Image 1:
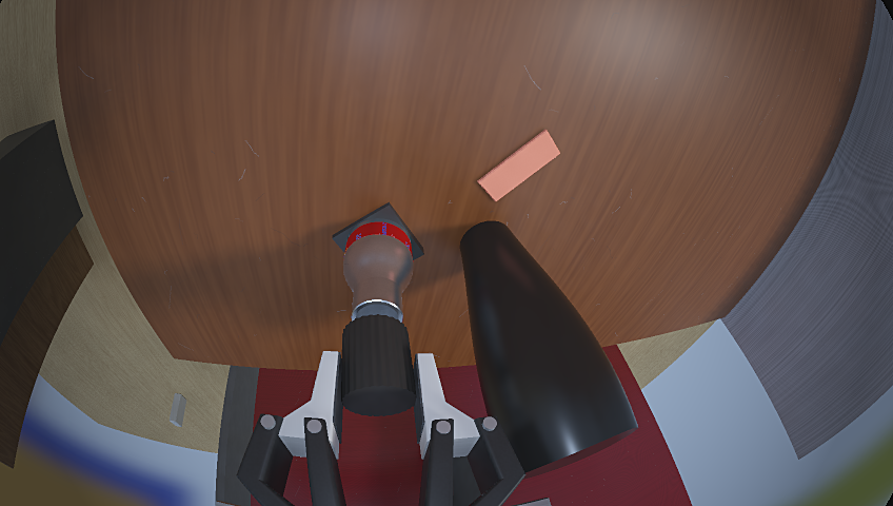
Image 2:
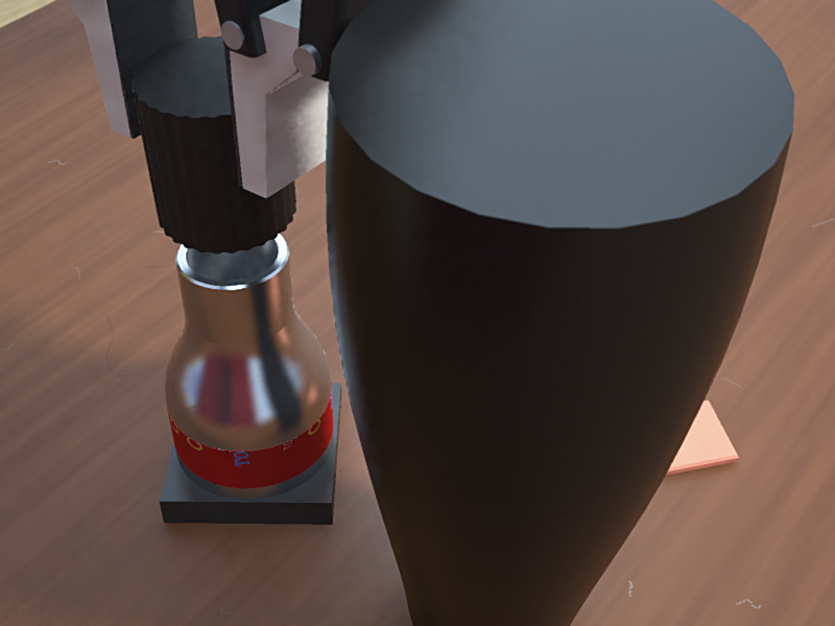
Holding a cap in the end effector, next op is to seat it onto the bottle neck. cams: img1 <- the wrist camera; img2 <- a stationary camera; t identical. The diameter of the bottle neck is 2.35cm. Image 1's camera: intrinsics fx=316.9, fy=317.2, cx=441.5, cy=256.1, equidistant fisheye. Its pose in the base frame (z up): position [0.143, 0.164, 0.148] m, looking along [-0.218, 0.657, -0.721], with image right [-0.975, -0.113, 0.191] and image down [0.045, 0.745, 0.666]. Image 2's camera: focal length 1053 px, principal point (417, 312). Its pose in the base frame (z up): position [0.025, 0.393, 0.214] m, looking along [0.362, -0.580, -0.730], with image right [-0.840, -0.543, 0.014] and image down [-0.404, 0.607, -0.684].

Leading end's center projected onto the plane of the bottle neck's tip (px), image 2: (232, 248)
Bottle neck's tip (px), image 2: (232, 252)
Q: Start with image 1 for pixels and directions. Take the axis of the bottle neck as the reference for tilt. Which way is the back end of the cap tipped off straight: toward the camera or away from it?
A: The back end is tipped away from the camera.
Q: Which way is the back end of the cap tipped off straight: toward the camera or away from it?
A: The back end is tipped away from the camera.
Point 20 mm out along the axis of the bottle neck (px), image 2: (222, 171)
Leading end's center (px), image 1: (375, 335)
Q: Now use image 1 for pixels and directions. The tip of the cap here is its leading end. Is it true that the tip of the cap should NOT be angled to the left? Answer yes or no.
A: yes
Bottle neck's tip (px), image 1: (377, 319)
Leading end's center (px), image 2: (227, 208)
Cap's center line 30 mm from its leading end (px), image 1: (379, 399)
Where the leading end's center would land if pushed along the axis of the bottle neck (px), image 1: (375, 317)
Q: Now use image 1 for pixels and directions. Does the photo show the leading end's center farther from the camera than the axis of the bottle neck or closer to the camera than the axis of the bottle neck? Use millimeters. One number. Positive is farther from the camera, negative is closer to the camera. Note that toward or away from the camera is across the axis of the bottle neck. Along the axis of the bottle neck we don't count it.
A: -0.9
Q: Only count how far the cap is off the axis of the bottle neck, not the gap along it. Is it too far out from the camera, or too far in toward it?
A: Too far in toward the camera, 0.9 mm.
